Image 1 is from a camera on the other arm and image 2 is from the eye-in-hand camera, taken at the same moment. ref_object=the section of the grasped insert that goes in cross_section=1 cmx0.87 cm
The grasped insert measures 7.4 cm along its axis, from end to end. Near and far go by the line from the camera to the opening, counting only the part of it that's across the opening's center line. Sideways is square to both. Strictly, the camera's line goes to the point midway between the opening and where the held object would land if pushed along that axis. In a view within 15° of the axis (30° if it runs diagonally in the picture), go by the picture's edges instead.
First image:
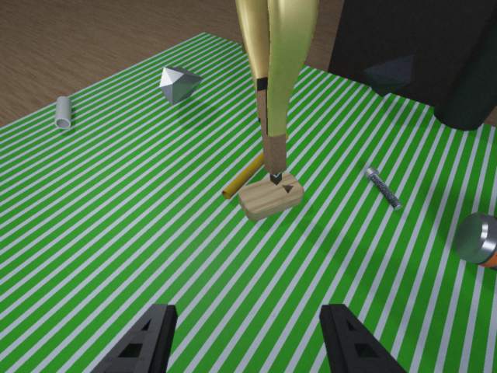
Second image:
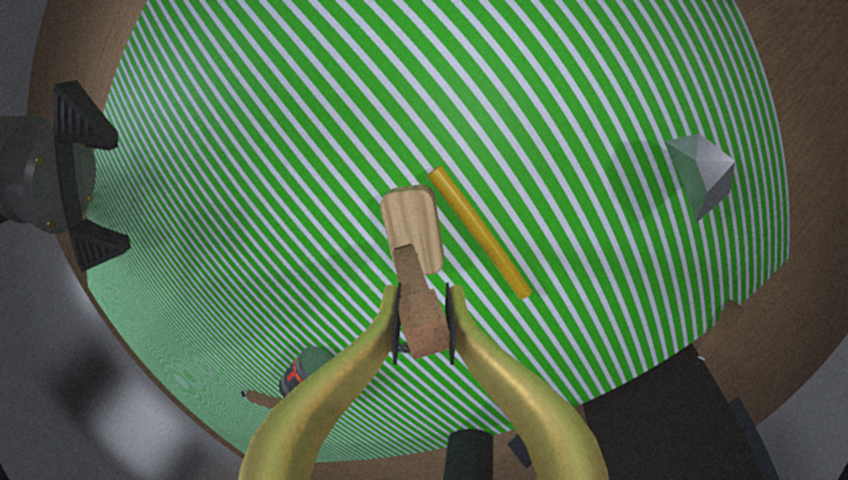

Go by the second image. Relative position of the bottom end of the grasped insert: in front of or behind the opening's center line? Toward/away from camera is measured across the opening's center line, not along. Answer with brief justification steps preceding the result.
The second image: tip at (403, 249), opening at (410, 258)
The first image: tip at (276, 182), opening at (287, 187)
Let g be the gap along the axis, d the offset away from the second image's camera, and s the offset to the right in the second image
s ≈ -5.8 mm
In the second image it looks -3.1 mm out along the axis: 0.51 g + 0.86 d + 0.03 s = -3.1
In the first image it looks -10.3 mm across the axis (right is positive): 0.99 d - 0.14 s = -10.3
Solving: g = 13.2 mm, d = -11.2 mm
Answer: in front
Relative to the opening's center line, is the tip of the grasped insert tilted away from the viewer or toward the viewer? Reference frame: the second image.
away
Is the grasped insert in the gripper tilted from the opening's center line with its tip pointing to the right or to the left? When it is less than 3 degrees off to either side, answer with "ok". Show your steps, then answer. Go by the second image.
Tip at (403, 249)
50 mm back along its center line: (417, 300)
If it were straight, that would be at (379, 303)
The difference has a component of 33.9 px to the right
At about 2.39 px/mm, that's 33.9 / 2.39 = 14.2 mm
Its rear end leans asin(14.2 / 50) = 16° that way, so its tip points to the left
Answer: left
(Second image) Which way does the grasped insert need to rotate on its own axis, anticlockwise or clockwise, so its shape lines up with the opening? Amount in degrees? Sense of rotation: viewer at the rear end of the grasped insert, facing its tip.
clockwise, 4 degrees
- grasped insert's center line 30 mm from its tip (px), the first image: (274, 149)
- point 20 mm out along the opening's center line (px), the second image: (404, 275)
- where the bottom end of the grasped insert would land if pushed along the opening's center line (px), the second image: (408, 240)
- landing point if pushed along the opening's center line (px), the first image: (275, 191)
